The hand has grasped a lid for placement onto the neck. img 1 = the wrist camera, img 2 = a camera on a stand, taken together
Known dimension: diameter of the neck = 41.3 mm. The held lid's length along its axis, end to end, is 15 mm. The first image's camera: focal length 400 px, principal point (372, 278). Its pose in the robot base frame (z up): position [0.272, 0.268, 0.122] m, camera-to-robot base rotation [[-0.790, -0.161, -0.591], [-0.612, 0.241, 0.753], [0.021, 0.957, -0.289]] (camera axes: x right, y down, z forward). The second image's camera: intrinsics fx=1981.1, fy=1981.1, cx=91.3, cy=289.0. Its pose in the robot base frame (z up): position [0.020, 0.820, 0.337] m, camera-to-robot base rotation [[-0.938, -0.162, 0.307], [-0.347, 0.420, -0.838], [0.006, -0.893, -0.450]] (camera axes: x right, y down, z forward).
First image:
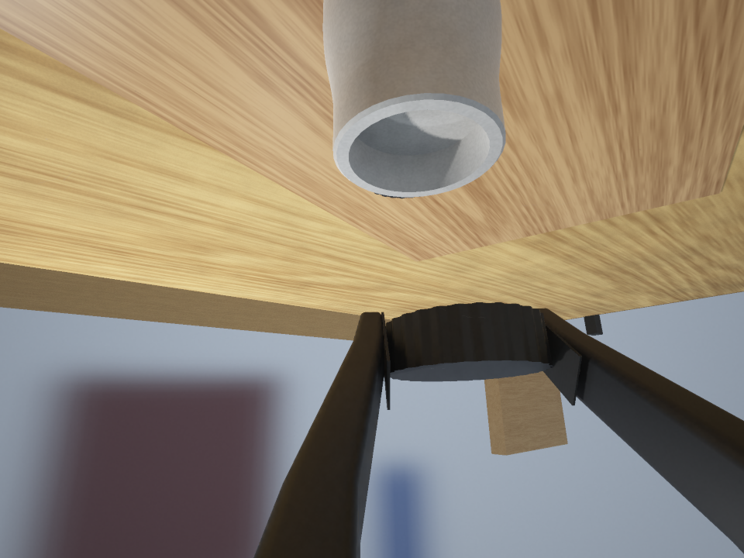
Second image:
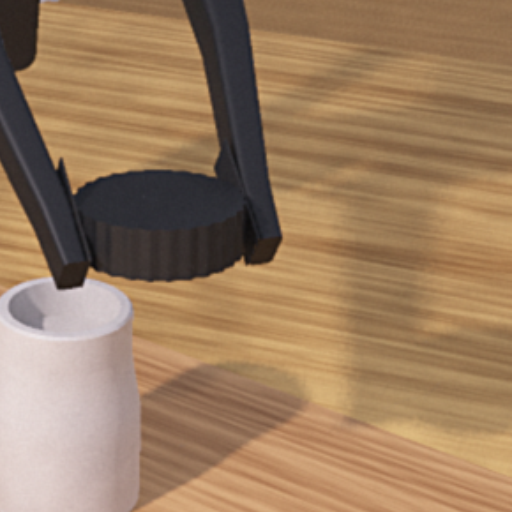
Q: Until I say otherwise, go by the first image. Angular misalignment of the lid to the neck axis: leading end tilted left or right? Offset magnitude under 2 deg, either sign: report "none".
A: none
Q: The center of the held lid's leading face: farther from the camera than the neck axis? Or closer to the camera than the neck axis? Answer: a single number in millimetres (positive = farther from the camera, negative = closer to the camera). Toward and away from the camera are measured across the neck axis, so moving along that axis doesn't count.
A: 41
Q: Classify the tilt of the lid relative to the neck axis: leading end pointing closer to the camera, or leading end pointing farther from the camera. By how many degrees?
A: 3 deg farther
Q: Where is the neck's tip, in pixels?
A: (417, 157)
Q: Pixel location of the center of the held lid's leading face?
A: (460, 324)
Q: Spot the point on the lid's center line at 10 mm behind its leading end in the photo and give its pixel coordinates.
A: (464, 356)
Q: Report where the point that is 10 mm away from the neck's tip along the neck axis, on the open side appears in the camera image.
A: (420, 194)
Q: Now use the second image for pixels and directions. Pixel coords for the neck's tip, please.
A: (64, 306)
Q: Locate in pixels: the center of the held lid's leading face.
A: (158, 248)
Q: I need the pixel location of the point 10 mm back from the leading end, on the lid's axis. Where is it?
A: (158, 214)
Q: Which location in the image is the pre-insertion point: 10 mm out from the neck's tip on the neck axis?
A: (64, 276)
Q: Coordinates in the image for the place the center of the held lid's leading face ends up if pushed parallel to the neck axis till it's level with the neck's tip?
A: (155, 357)
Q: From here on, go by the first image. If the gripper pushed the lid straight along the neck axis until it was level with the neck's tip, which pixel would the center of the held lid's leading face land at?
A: (452, 223)
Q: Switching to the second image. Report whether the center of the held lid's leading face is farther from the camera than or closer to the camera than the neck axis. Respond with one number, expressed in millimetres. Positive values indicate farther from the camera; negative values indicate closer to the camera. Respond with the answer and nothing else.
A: -32
